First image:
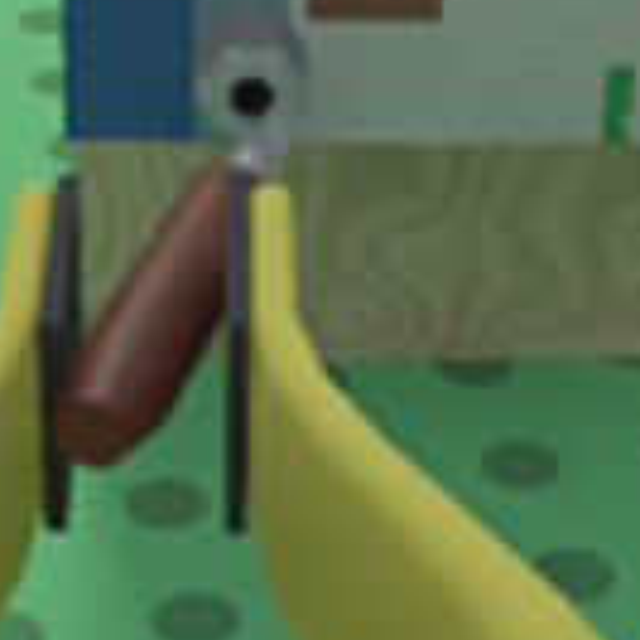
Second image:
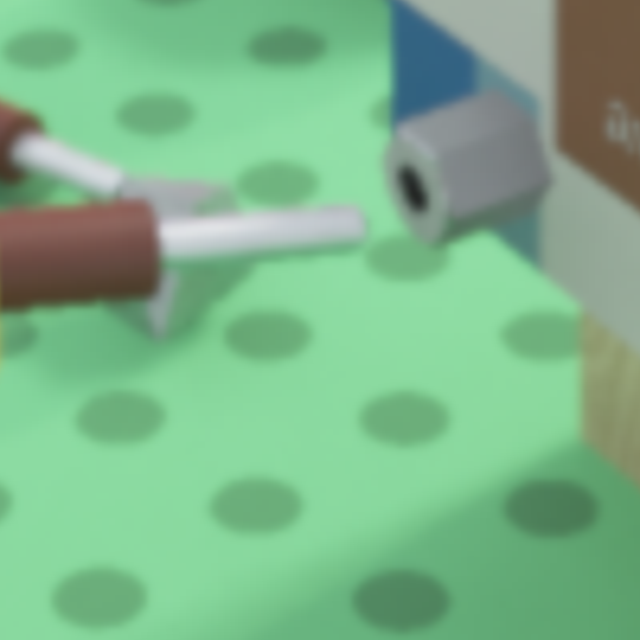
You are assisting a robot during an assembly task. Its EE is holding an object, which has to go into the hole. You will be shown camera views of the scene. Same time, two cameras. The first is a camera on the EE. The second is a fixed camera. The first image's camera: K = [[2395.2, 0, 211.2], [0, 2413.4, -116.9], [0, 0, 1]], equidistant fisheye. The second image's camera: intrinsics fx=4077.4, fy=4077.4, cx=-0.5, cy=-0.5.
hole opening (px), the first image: (251, 97)
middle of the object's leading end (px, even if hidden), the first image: (270, 133)
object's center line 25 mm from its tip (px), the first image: (208, 240)
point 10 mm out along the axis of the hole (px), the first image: (252, 151)
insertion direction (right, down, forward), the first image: [0.01, -0.39, 0.92]
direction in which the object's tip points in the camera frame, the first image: [0.22, -0.24, 0.95]
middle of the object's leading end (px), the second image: (361, 227)
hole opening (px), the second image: (413, 189)
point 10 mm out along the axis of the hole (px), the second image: (308, 229)
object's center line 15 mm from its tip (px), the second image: (183, 245)
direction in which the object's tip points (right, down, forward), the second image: [0.95, -0.07, 0.29]
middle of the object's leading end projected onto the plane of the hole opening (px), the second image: (425, 203)
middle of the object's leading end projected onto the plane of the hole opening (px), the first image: (270, 101)
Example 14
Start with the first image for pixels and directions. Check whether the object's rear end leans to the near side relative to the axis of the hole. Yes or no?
yes
